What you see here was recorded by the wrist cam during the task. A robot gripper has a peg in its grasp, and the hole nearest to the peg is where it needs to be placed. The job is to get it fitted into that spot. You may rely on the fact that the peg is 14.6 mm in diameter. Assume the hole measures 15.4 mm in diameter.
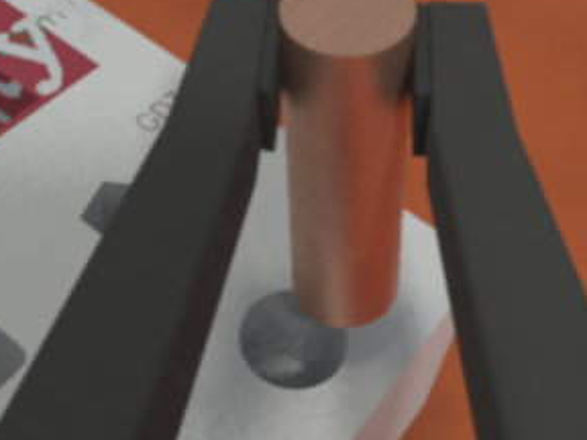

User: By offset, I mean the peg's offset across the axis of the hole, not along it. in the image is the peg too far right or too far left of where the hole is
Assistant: too far right

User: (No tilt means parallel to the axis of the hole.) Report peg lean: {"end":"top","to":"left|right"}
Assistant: {"end":"top","to":"left"}

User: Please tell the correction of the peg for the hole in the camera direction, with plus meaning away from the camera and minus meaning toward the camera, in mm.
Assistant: -4.6 mm
